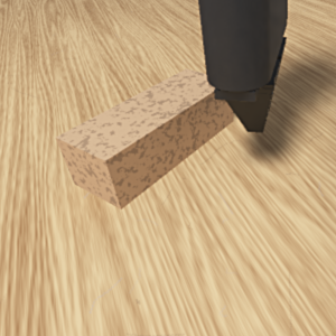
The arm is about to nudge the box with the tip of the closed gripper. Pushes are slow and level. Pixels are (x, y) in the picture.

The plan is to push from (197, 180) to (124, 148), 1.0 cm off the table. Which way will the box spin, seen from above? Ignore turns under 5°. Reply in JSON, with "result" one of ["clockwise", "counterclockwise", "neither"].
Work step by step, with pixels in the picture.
In the picture, it goes mostly left.
The center of mass is at (159, 127). Projected to the push's height, it's at (161, 137).
The push's line passes below the center of mass.
Pushing left, below the center of mass, turns it clockwise.
Answer: {"result": "clockwise"}
